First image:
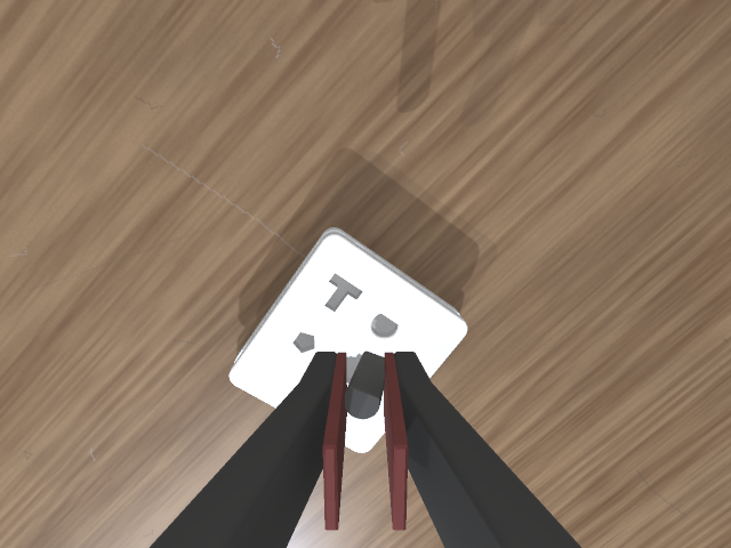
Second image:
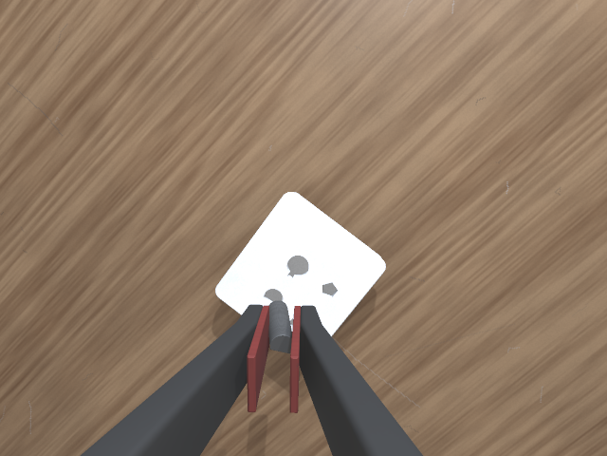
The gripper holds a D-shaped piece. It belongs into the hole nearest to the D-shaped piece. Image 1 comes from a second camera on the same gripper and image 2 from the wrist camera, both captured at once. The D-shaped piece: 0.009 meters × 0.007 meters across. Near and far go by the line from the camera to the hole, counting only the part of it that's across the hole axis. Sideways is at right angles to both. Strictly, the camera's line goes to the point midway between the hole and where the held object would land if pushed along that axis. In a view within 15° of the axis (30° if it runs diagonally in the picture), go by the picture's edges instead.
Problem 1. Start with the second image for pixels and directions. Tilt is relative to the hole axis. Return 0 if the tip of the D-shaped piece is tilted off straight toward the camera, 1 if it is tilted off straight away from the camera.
0
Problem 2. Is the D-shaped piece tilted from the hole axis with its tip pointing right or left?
left
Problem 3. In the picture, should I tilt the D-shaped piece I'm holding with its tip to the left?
No
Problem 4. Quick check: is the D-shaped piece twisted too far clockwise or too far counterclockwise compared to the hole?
counterclockwise
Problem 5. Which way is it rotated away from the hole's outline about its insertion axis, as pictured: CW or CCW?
CCW
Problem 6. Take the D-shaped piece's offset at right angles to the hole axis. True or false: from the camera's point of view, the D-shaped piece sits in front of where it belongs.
True
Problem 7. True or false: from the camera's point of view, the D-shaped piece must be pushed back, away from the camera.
True
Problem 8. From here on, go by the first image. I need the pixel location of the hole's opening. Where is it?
(385, 325)
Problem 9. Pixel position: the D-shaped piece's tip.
(374, 362)
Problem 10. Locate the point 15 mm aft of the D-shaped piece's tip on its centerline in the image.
(368, 381)
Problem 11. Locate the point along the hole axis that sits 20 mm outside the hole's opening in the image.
(393, 351)
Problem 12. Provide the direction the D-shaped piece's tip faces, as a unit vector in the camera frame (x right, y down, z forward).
[0.14, -0.14, 0.98]
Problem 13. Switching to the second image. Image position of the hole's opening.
(273, 298)
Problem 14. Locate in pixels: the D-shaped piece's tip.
(277, 309)
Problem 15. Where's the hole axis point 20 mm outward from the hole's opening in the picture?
(265, 312)
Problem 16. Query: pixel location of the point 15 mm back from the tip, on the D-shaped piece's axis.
(279, 327)
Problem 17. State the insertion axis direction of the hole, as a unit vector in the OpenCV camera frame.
[0.08, -0.10, 0.99]
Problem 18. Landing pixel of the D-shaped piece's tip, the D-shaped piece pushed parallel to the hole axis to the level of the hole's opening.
(284, 295)
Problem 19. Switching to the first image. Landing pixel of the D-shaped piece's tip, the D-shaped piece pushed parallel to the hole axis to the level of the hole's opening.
(368, 331)
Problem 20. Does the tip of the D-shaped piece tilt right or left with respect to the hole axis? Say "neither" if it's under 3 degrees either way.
right
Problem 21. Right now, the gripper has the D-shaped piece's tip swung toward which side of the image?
Right
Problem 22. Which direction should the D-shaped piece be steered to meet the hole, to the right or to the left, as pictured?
It should be steered to the right.
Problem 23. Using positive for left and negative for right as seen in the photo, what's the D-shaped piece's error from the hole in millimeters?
+6 mm
